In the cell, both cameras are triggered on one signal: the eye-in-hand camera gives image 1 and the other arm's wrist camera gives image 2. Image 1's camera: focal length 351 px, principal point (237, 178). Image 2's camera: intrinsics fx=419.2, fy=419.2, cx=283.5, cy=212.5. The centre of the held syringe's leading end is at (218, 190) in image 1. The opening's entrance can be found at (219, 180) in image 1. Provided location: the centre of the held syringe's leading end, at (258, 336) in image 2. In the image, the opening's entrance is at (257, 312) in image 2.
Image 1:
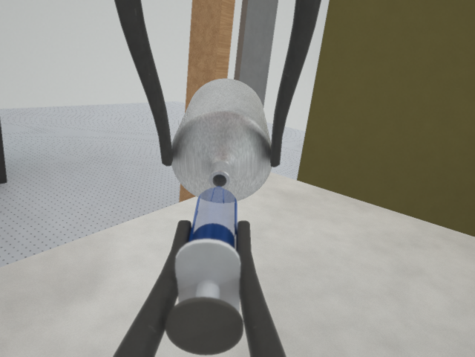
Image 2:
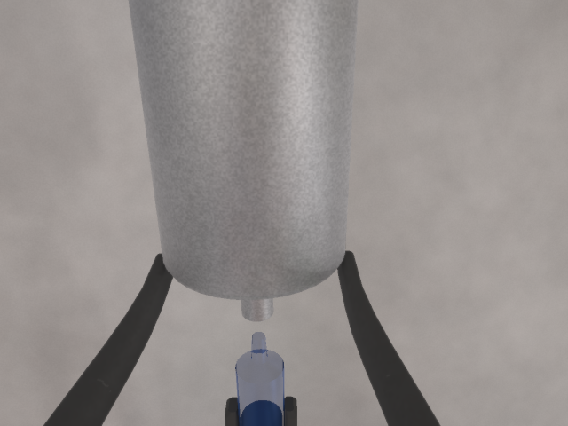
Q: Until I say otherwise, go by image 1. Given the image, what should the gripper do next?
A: It's lined up and straight, so push it straight in.
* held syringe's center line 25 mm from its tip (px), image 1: (215, 221)
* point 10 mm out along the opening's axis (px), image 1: (218, 190)
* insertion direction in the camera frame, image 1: [0.00, -0.46, 0.89]
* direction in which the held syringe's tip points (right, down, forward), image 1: [0.00, -0.46, 0.89]
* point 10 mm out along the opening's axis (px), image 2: (258, 336)
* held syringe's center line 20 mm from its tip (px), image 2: (260, 380)
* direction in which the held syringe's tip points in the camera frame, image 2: [-0.01, -0.93, -0.38]
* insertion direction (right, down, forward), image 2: [-0.01, -0.93, -0.38]
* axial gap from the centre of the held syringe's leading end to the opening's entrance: 10 mm
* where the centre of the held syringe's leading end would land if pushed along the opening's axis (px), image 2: (257, 312)
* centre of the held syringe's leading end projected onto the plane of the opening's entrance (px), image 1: (219, 180)
